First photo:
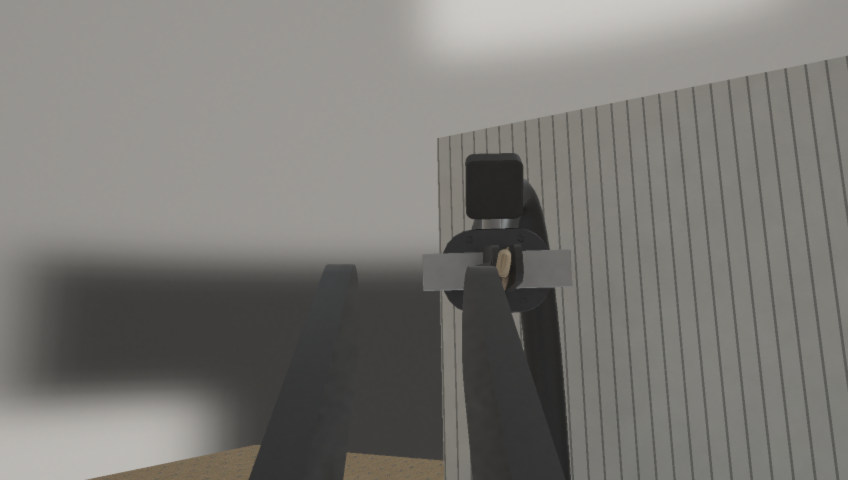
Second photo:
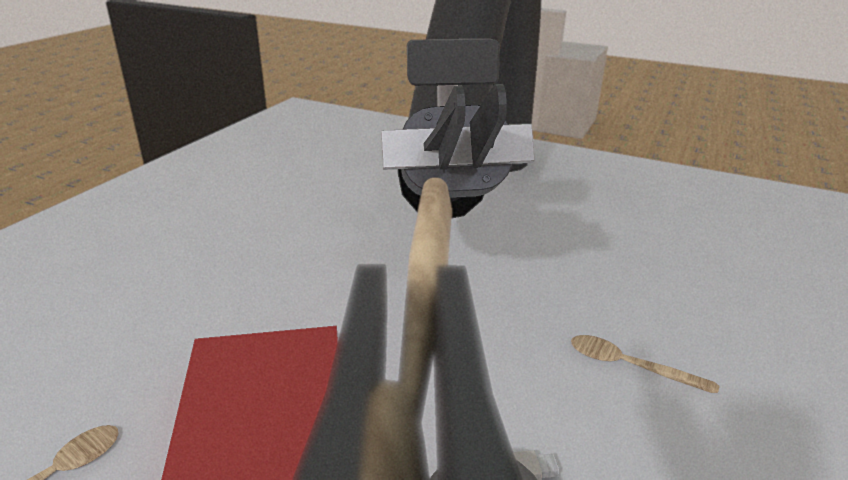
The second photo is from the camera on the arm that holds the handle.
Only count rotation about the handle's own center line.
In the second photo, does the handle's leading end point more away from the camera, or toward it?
away
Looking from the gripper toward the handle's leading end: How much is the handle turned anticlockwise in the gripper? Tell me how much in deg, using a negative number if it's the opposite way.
12
